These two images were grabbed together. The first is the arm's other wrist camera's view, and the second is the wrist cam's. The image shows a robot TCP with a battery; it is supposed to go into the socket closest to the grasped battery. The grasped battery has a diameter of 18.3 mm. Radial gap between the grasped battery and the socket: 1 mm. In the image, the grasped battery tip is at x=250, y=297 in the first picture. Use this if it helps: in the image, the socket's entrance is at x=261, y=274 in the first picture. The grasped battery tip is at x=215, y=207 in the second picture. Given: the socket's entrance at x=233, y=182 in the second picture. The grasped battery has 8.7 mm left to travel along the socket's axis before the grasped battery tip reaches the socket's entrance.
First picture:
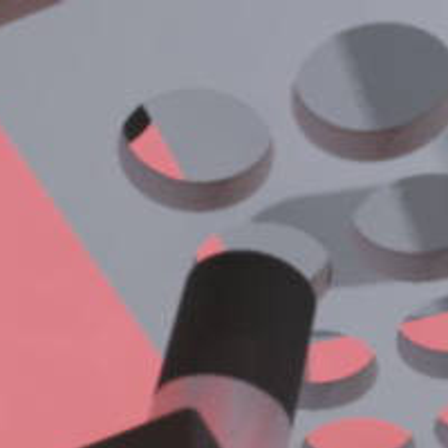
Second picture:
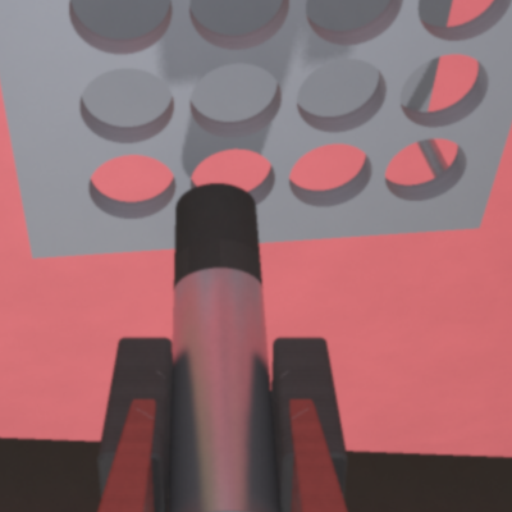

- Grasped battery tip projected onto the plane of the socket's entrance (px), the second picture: x=212, y=181
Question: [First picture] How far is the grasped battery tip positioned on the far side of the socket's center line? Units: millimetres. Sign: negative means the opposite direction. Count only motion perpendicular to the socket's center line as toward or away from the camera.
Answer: -4.8
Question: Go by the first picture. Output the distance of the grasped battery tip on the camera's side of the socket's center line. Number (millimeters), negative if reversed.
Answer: 4.8
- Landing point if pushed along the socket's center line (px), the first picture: x=252, y=250
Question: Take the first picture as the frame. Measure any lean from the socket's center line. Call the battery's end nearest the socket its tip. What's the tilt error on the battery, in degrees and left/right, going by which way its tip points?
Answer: 8° right
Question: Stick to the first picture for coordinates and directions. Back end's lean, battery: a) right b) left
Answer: b
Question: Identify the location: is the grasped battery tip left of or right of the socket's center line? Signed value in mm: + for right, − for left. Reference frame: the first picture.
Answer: -1.4
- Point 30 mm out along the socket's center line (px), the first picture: x=254, y=445
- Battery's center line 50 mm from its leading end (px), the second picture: x=222, y=436
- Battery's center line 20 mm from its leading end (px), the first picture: x=222, y=411
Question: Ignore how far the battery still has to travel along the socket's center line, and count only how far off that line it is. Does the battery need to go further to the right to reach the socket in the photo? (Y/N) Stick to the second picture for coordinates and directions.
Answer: Y
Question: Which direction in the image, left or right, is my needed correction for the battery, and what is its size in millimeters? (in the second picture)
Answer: Right, 4.8 mm
